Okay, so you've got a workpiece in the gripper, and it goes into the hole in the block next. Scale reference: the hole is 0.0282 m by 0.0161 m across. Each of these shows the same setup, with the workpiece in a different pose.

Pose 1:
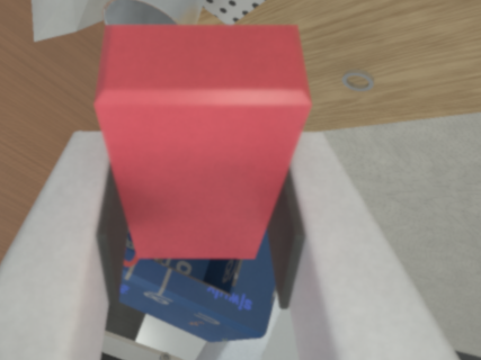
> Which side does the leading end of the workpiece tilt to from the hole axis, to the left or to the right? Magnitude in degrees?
right, 17°
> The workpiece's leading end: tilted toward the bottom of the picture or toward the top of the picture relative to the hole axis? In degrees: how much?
down, 7°
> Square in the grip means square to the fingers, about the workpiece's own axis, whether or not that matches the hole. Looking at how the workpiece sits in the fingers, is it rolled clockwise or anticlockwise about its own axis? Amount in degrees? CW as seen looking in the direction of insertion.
0°
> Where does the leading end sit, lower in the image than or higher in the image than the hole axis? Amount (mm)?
lower, 1 mm
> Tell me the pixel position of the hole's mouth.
(188, 238)
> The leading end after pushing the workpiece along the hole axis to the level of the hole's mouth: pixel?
(180, 242)
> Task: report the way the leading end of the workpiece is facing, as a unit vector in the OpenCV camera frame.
[0.01, 0.57, 0.82]

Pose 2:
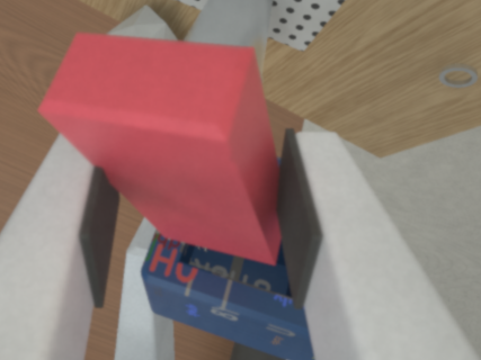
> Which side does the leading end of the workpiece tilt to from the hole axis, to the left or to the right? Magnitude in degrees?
right, 13°
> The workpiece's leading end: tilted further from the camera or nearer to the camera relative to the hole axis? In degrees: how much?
further, 7°
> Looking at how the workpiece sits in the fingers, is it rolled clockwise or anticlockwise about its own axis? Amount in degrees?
clockwise, 17°
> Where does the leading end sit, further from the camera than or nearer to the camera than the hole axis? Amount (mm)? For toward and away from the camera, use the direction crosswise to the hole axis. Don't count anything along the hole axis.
0 mm
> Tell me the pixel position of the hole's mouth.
(246, 246)
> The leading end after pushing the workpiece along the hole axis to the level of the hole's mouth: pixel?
(223, 238)
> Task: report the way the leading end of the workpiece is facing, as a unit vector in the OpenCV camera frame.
[0.25, 0.50, 0.83]

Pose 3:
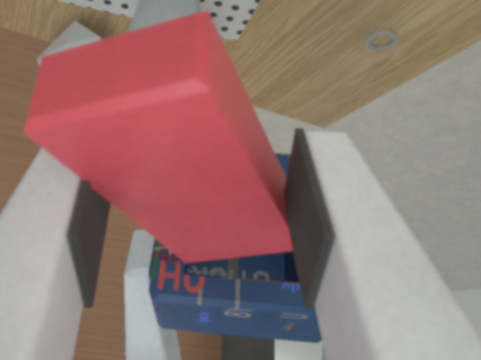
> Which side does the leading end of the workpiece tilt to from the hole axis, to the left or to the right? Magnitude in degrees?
right, 20°
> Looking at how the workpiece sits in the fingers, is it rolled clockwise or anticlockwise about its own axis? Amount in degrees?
0°
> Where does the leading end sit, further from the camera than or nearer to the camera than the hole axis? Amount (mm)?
nearer, 2 mm
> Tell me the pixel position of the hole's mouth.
(245, 243)
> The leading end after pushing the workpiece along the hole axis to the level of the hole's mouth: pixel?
(236, 248)
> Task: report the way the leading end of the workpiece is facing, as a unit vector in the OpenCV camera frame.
[0.36, 0.53, 0.76]

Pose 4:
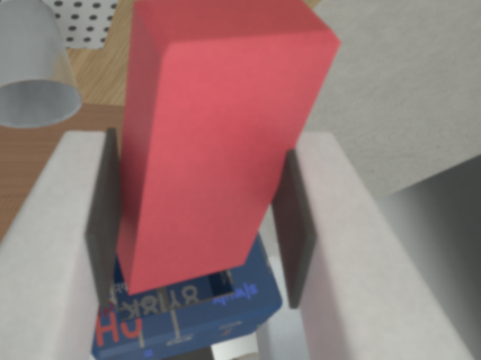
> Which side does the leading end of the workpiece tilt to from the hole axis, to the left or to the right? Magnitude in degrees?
left, 2°
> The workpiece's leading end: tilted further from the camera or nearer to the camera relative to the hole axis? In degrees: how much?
nearer, 14°
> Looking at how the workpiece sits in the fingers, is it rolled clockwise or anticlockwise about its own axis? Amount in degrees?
anticlockwise, 20°
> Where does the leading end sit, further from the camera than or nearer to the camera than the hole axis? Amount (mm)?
nearer, 2 mm
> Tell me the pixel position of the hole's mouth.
(170, 272)
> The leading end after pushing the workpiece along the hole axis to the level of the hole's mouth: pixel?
(172, 280)
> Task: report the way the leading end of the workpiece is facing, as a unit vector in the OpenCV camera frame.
[-0.15, 0.73, 0.66]

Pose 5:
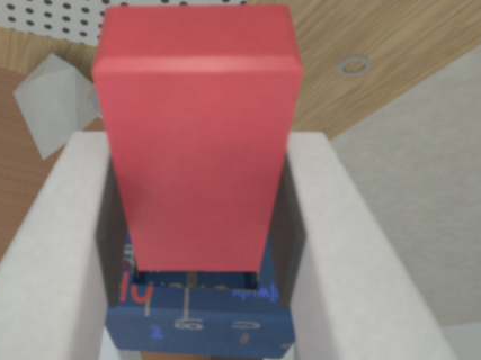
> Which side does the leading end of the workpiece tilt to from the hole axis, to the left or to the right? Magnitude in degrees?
right, 1°
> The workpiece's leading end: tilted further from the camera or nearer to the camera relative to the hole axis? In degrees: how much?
nearer, 3°
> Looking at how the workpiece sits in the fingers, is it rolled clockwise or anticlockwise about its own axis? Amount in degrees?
0°
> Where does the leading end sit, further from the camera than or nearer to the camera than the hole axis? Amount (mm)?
nearer, 2 mm
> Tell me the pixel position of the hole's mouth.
(196, 251)
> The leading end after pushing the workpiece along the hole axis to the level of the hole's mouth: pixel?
(197, 261)
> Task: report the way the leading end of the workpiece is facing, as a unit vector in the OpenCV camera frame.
[0.02, 0.67, 0.74]

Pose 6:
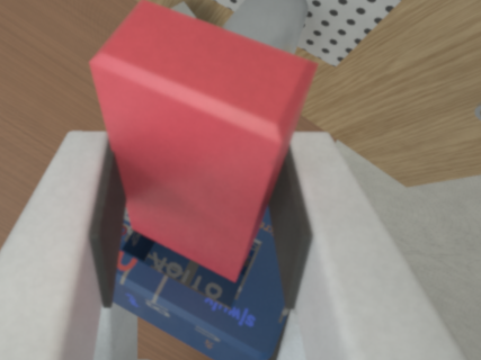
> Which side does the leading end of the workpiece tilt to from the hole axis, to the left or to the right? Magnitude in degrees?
0°
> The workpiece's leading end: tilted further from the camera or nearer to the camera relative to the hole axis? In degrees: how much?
0°
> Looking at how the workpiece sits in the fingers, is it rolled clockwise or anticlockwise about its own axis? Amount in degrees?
clockwise, 27°
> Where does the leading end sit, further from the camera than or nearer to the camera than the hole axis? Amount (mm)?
0 mm
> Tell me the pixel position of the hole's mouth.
(190, 246)
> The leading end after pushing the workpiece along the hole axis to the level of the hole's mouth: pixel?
(194, 244)
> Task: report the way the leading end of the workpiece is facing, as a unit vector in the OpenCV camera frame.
[0.00, 0.56, 0.83]
